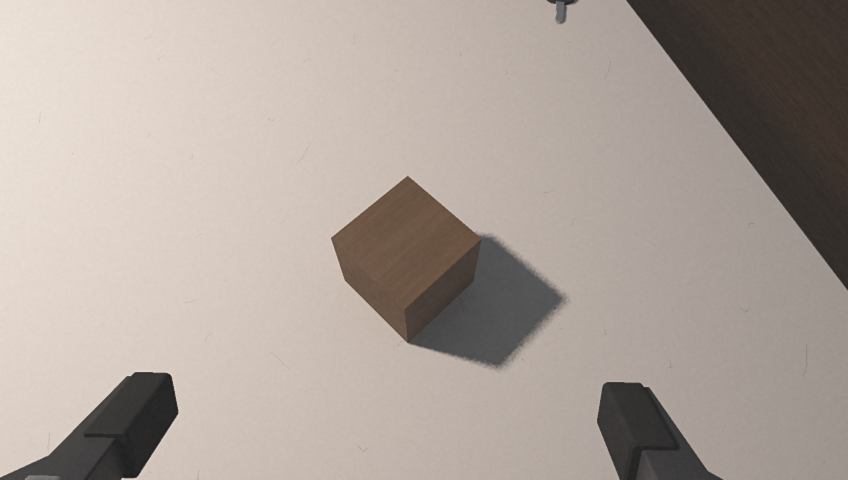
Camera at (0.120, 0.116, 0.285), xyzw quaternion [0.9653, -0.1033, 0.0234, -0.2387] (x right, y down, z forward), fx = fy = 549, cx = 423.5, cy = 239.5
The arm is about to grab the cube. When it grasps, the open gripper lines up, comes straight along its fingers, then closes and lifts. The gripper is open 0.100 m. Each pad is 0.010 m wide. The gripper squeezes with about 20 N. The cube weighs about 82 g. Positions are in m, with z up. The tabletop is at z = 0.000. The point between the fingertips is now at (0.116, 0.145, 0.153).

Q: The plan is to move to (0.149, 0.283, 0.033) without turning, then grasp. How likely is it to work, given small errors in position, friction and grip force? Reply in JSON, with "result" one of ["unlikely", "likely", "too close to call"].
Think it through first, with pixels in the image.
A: Open fingertips: (323, 179) and (505, 182)
Their height above the table: 0.033 m
Way in: clear.
The fingers overlap it by 0.034 m from their tips.
They meet a corner or a slope.
That's too steep for friction to hold.
Answer: {"result": "unlikely"}
